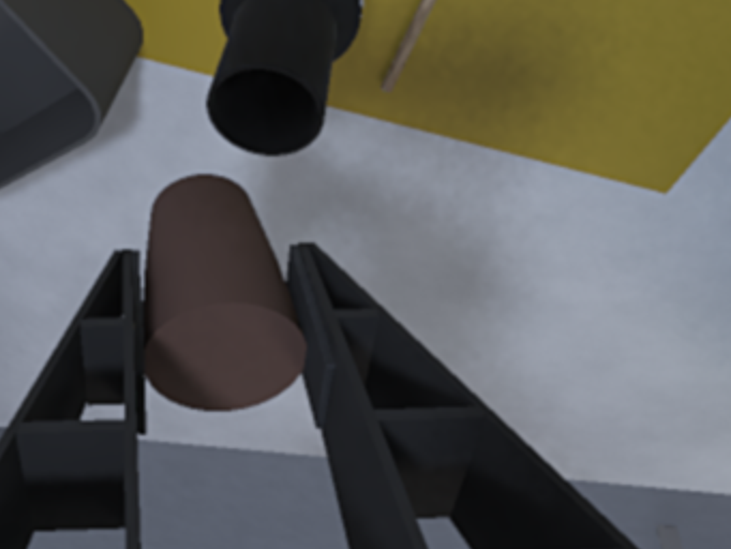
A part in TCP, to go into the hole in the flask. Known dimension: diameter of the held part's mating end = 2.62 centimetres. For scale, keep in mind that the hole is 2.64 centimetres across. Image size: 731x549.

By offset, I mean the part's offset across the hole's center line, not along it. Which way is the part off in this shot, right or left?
It's off to the left.
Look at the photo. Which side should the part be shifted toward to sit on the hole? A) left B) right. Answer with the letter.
B
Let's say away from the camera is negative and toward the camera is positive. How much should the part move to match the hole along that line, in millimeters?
+3 mm
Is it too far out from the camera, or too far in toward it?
Too far out from the camera, 3 mm.
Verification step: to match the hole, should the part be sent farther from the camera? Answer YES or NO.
NO
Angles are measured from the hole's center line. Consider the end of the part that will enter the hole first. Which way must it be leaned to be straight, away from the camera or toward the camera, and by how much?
Toward the camera, 9°
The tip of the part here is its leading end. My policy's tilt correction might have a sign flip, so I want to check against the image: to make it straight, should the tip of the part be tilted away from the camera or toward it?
The tip should be tilted toward the camera.
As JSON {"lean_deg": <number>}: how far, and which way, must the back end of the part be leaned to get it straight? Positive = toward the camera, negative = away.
{"lean_deg": -9}
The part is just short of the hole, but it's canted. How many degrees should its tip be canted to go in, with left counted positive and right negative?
-17°
